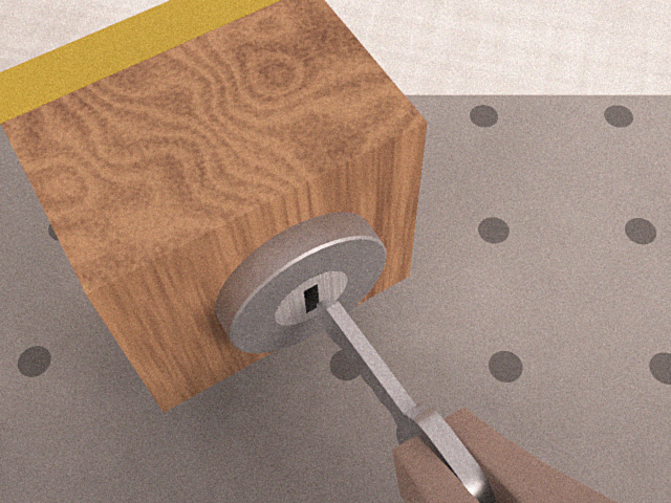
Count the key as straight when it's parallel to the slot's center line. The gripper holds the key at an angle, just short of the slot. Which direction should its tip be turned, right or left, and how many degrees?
Right, 3 degrees
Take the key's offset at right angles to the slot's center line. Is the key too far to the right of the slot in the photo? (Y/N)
Y
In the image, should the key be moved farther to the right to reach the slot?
No
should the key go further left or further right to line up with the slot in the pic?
further left
